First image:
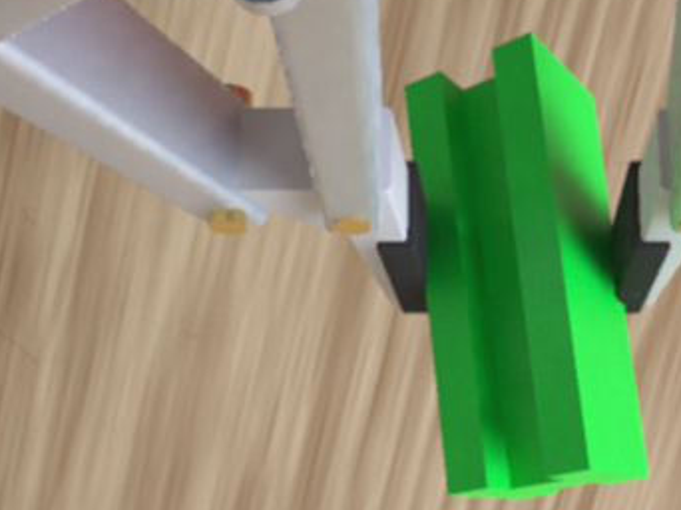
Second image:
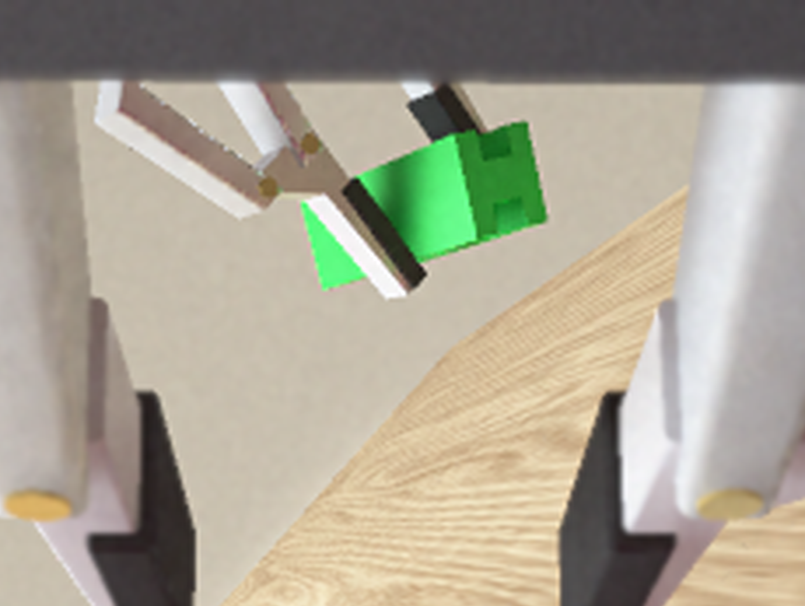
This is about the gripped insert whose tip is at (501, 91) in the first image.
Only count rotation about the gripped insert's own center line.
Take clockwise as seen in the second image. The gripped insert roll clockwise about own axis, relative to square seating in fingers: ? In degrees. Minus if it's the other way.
29
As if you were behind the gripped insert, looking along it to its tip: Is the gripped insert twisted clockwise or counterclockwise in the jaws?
counterclockwise
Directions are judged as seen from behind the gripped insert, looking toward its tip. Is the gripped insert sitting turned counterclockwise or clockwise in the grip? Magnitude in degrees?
29 degrees counterclockwise
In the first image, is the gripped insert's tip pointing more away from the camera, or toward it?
away
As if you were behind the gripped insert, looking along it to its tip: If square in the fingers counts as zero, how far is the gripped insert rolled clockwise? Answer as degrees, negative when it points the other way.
-29
